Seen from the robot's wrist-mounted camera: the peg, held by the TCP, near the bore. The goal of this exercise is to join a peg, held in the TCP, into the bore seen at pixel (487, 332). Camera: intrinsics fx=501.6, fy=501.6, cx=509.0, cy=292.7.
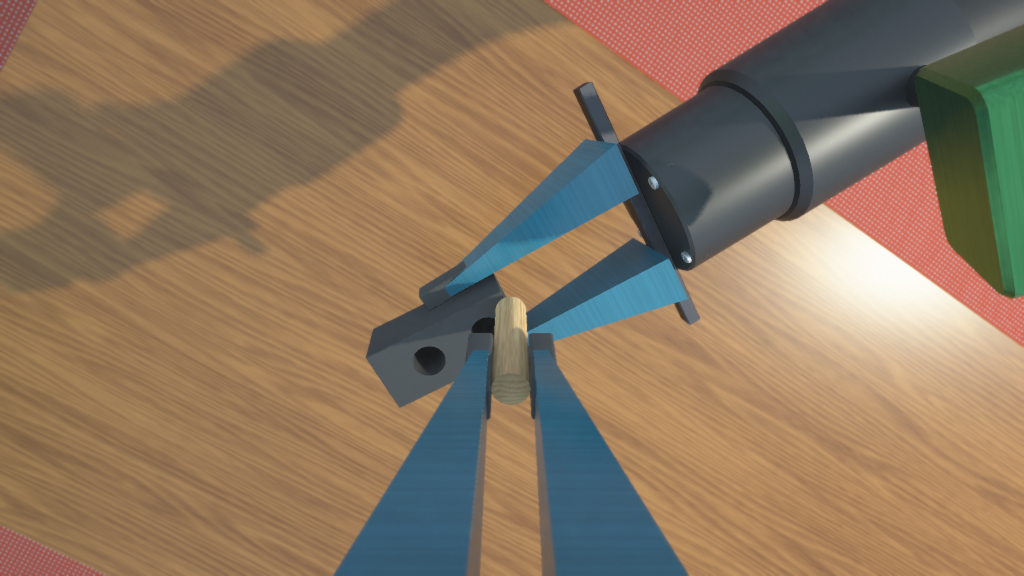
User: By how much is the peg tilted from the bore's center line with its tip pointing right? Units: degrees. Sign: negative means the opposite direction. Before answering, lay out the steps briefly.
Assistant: Tip at [510, 310]
30 mm back along its center line: [510, 353]
If it were straight, that would be at [524, 344]
The difference has a component of 15.4 px left
At about 3.04 px/mm, that's 15.4 / 3.04 = 5.1 mm
Its back end leans asin(5.1 / 30) = 10° that way, so its tip points right
So: 10
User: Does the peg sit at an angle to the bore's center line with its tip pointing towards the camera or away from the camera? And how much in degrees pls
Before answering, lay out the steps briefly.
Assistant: Tip at [510, 310]
30 mm back along its center line: [510, 353]
If it were straight, that would be at [524, 344]
The difference has a component of 5.4 px away from the camera
At about 2.69 px/mm, that's 5.4 / 2.69 = 2.0 mm
Its back end leans asin(2.0 / 30) = 4° that way, so its tip points towards the camera
So: 4° towards
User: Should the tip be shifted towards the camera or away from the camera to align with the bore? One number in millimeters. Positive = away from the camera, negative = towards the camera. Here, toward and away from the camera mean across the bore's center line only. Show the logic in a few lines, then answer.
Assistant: Tip at [510, 310], bore at [487, 332]
Gap along the axis ≈ 1.4 mm
Pushed straight in, it lands at [510, 308]
Its miss has a component of 15.8 px towards the camera
Scale that way ≈ 2.34 px/mm
Offset = 15.8 / 2.34 = 6.8 mm
So: 6.8
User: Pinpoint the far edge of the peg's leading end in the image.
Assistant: [514, 322]
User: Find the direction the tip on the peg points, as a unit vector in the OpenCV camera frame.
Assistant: [0.00, -0.45, 0.89]
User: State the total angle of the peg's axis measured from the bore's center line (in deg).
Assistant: 10
